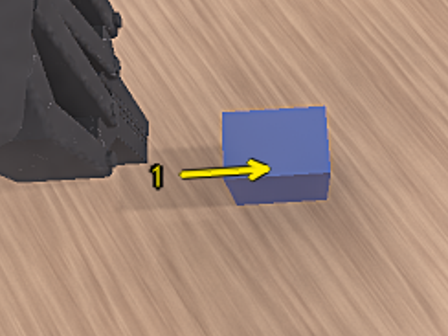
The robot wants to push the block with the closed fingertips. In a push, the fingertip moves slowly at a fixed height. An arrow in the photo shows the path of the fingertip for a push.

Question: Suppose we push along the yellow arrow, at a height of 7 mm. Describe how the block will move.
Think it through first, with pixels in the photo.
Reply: The push goes from [183, 174] to [265, 169].
In the photo, it goes mostly right.
The center of mass is at [278, 159]. Projected to the push's height, it's at [279, 168].
The push's line passes through the center of mass.
Pushing right, through the center of mass, slides it with almost no turn.
Answer: It slides along with almost no turn.
